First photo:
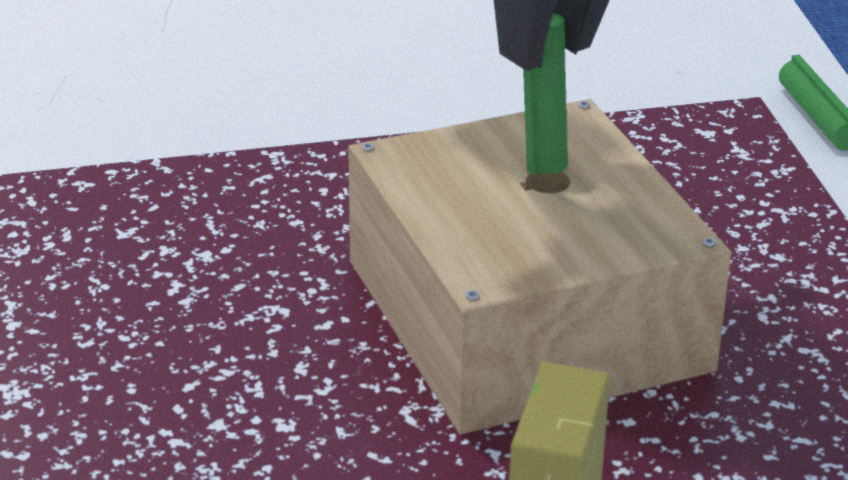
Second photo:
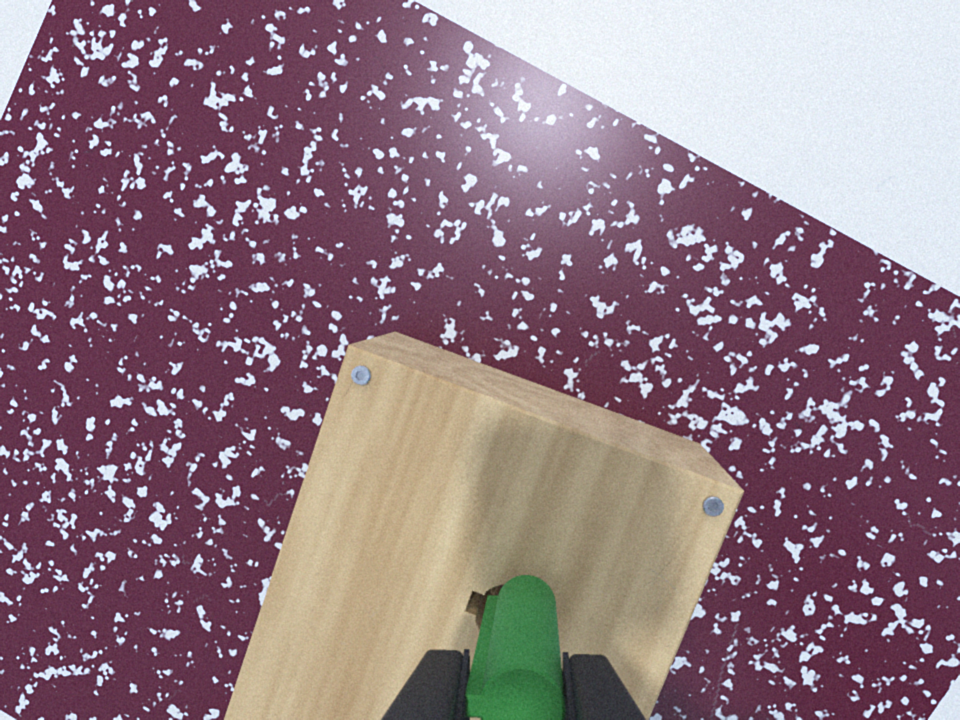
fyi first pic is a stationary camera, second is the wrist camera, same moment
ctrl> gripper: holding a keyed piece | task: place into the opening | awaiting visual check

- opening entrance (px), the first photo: (548, 181)
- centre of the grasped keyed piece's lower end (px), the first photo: (548, 166)
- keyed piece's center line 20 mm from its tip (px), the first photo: (547, 114)
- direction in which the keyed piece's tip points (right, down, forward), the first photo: [0.06, 0.89, 0.46]
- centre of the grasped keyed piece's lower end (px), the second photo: (526, 603)
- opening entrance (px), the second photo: (508, 616)
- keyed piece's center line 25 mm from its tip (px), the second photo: (524, 641)
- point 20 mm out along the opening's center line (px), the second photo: (502, 659)
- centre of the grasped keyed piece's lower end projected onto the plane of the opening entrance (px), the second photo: (526, 599)
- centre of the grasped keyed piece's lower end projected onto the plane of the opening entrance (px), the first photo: (548, 171)
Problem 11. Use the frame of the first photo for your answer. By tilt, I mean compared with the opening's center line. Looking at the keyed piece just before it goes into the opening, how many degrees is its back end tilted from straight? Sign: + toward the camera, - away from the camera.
-6°
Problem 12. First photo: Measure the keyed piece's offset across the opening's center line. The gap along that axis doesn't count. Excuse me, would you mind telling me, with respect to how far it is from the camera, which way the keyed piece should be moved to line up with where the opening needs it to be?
Nearer the camera
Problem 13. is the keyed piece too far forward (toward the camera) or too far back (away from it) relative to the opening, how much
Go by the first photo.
too far back, 6.2 mm
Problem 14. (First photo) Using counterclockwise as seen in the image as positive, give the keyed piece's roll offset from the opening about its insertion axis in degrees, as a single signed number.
20
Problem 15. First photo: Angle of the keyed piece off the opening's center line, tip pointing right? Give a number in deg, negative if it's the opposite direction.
4
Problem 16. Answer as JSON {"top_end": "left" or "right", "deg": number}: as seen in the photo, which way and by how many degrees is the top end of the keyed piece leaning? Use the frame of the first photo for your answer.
{"top_end": "left", "deg": 4}
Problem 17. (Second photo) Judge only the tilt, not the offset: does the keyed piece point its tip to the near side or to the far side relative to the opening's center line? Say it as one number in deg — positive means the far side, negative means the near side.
8
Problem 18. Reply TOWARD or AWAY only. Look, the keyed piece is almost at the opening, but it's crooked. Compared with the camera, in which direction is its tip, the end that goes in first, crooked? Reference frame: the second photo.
AWAY
